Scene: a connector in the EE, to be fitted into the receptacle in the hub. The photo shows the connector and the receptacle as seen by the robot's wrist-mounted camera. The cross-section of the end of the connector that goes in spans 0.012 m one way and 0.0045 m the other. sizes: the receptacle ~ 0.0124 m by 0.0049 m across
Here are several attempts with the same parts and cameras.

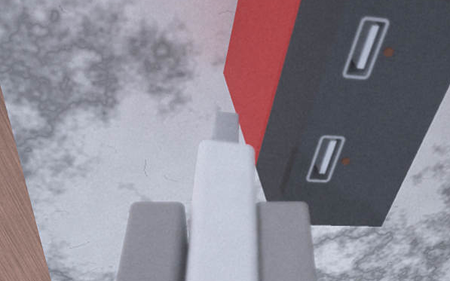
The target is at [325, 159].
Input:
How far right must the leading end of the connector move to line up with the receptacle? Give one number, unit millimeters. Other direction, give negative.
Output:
18.8
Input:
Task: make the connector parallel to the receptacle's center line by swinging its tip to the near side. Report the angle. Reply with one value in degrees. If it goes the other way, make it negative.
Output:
4
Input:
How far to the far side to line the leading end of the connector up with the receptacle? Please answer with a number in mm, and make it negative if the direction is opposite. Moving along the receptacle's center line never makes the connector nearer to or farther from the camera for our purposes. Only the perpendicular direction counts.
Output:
24.2
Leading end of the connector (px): [223, 136]

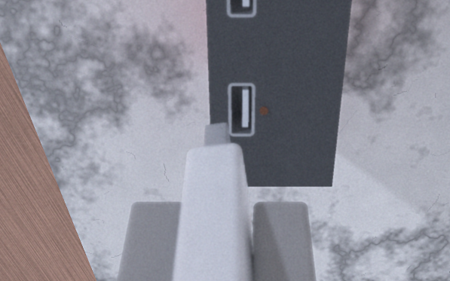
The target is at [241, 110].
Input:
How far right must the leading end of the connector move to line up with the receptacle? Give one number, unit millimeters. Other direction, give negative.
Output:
4.3
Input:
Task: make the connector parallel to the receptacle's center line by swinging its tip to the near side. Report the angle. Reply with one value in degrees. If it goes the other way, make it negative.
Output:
0
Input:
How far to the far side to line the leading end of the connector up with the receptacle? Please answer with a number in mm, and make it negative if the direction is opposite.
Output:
1.6
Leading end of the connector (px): [220, 149]

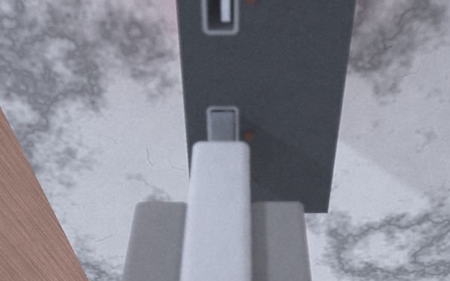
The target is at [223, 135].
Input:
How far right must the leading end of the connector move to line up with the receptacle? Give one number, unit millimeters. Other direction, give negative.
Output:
0.0
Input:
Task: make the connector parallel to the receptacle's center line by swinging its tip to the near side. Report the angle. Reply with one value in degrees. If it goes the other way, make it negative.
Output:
0
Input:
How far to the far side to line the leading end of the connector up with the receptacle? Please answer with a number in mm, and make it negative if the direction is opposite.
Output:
0.0
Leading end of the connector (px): [223, 136]

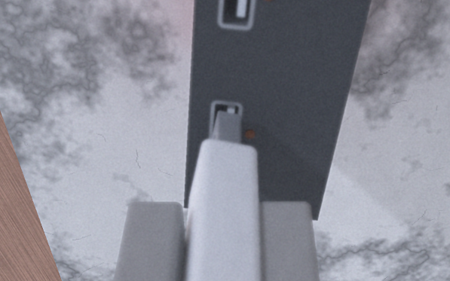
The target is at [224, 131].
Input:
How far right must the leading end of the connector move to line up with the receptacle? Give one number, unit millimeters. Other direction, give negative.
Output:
0.1
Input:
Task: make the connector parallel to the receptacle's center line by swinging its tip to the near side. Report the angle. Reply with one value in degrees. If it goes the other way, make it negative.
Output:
-3
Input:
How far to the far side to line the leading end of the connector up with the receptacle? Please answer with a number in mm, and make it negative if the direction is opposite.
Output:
0.0
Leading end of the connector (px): [223, 136]

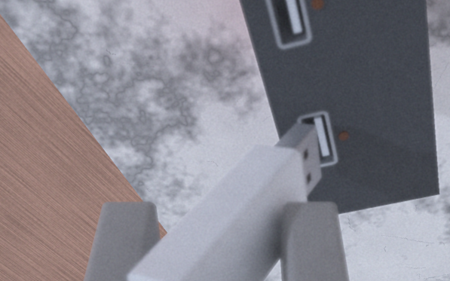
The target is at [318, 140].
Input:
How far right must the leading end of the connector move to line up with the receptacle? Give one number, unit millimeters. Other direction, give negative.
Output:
2.1
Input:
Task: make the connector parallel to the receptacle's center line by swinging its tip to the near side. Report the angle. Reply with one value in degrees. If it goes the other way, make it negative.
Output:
9
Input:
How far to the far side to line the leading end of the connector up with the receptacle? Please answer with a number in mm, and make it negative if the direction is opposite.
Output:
0.9
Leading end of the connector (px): [308, 150]

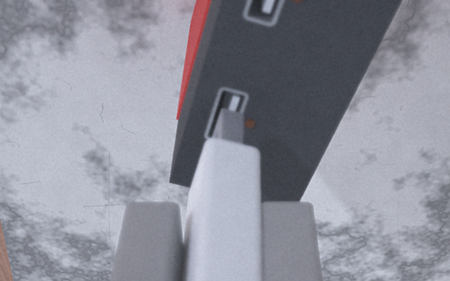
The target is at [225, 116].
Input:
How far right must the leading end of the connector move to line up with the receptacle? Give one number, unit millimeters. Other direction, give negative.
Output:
0.0
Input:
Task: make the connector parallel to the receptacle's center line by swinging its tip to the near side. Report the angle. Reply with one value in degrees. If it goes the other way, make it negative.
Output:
0
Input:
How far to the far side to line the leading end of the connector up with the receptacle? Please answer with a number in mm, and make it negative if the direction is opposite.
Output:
0.1
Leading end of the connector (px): [224, 133]

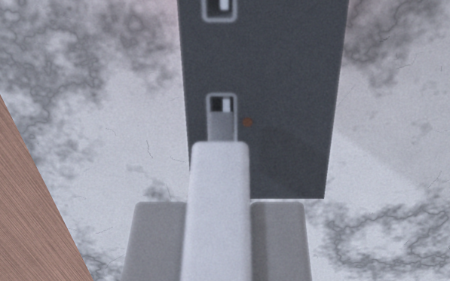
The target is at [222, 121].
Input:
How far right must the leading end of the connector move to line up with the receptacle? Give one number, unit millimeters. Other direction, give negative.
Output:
-0.1
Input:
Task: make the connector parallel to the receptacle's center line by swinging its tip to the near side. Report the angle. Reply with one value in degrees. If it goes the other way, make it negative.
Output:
0
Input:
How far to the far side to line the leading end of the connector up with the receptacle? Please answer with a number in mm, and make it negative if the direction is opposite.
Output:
0.0
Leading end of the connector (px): [222, 136]

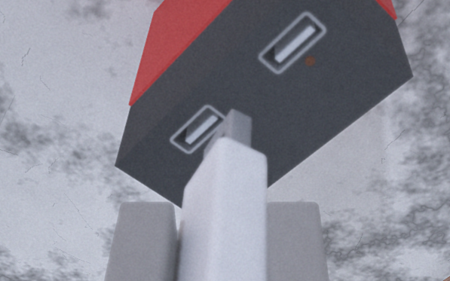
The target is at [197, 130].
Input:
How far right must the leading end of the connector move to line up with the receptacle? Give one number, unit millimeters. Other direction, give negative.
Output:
-6.2
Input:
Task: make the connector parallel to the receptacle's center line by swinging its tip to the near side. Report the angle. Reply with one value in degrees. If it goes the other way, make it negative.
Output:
0
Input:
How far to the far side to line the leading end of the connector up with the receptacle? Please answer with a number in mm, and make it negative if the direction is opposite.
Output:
7.5
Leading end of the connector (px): [227, 134]
